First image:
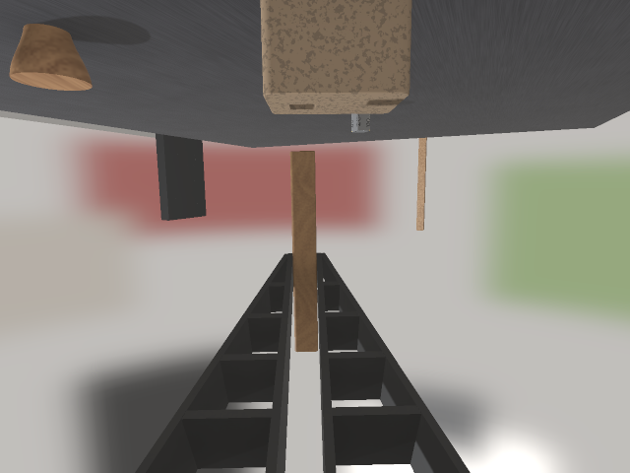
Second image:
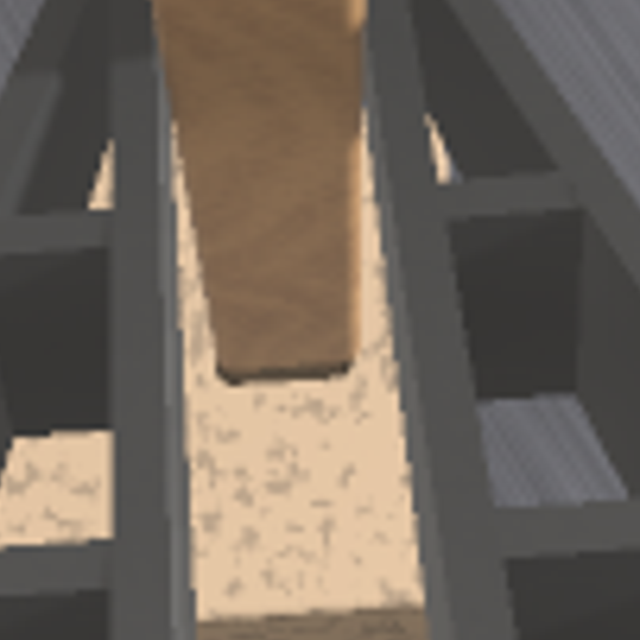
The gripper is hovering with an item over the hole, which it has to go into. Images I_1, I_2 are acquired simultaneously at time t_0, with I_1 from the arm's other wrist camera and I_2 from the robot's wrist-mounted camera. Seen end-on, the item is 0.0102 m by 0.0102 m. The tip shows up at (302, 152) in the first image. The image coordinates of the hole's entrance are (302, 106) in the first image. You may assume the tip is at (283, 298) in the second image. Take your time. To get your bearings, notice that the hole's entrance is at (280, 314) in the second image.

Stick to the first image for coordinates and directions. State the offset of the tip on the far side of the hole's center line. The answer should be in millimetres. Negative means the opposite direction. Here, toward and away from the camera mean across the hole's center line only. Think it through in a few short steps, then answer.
The first image: tip at (302, 152), hole at (302, 106)
The second image: tip at (283, 298), hole at (280, 314)
Let g be the gap along the axis, d the offset away from the first image's camera, and s the offset to the right in the first image
s ≈ -0.3 mm
In the first image it looks 17.8 mm out along the axis: 0.98 g + 0.19 d = 17.8
In the second image it looks 1.1 mm out along the axis: 0.31 g + 0.95 d + 0.01 s = 1.1
Solving: g = 19.1 mm, d = -5.1 mm
=> -5.1
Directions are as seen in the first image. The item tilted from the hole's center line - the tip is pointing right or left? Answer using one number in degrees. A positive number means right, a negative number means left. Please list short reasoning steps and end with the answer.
Tip at (302, 152)
50 mm back along its center line: (305, 269)
If it were straight, that would be at (304, 269)
The difference has a component of 0.6 px right
At about 2.29 px/mm, that's 0.6 / 2.29 = 0.3 mm
Its tail end leans asin(0.3 / 50) = 0° that way
=> 0
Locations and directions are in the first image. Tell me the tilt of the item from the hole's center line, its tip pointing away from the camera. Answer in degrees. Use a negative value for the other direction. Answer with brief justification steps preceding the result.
If it were straight, the item would be seen about 85° from end-on
It's seen about 85° from end-on
Its tail end leans 85 - 85 = 0°
=> 0
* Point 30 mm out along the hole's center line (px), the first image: (303, 178)
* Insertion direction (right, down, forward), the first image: [-0.01, -0.99, -0.14]
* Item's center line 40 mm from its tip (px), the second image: (264, 77)
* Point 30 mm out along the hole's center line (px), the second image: (270, 177)
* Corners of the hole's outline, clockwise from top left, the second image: (206, 253), (343, 243), (356, 376), (215, 387)
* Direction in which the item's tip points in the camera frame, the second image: [0.07, 0.43, 0.90]
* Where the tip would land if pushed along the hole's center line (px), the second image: (288, 374)
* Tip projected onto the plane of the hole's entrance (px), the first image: (302, 104)
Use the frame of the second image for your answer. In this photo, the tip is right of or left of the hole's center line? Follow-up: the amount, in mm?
Right, 0.3 mm
